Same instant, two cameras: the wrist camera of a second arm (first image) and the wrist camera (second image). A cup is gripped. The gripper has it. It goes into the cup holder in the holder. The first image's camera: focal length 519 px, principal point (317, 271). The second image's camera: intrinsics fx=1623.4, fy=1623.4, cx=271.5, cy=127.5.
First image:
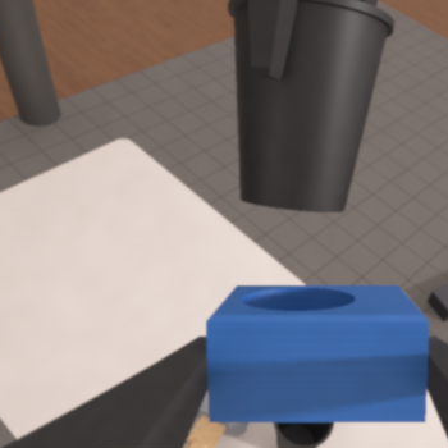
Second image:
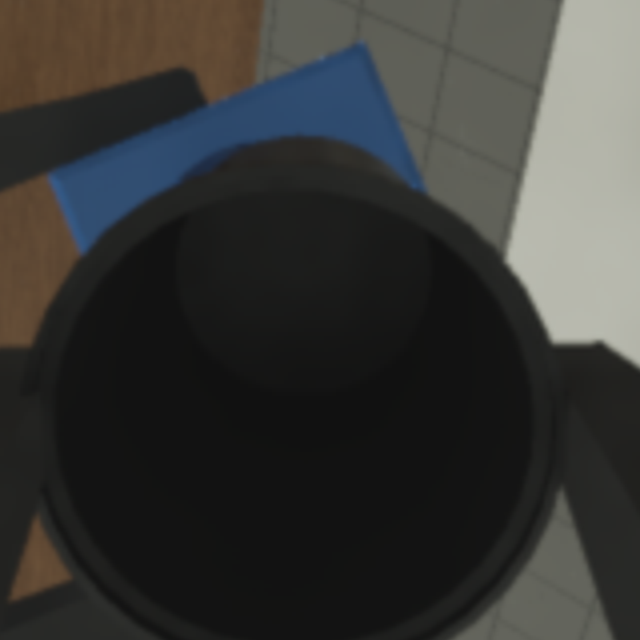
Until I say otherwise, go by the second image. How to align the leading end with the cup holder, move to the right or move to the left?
Left
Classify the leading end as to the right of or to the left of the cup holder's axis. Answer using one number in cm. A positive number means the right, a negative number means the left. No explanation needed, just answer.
+0.41
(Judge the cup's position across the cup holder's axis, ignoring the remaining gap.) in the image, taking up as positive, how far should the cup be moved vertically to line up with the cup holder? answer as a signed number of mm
-3.6 mm
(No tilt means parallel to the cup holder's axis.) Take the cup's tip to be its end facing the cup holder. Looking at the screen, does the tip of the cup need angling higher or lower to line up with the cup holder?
Lower
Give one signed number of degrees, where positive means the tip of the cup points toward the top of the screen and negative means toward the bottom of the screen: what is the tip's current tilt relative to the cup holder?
7
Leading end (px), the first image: (292, 204)
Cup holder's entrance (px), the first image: (298, 298)
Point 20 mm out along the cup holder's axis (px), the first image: (298, 230)
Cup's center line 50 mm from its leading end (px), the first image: (311, 23)
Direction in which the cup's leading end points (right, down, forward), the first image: [-0.11, 0.97, 0.22]
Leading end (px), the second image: (303, 268)
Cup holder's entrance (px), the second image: (270, 267)
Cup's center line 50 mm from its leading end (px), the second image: (292, 425)
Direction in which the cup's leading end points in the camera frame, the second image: [0.04, -0.18, 0.98]
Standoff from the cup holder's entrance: 2.72 cm
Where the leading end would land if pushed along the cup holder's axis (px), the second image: (302, 240)
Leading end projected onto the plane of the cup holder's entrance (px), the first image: (293, 294)
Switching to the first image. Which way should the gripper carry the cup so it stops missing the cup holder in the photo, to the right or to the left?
It should carry it to the right.
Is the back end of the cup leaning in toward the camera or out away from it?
toward
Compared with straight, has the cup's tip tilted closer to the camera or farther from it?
Farther from the camera.
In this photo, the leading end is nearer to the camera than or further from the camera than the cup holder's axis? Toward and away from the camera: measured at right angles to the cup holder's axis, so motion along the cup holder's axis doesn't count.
Further
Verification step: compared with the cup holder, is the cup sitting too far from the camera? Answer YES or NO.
YES
